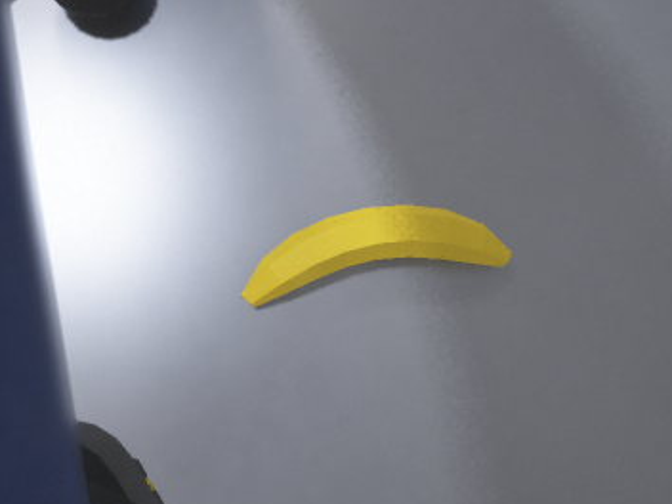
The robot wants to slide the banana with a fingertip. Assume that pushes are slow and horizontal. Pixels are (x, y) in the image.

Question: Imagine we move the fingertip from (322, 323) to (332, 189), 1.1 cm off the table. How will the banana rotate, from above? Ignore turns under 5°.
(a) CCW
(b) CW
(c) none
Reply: b
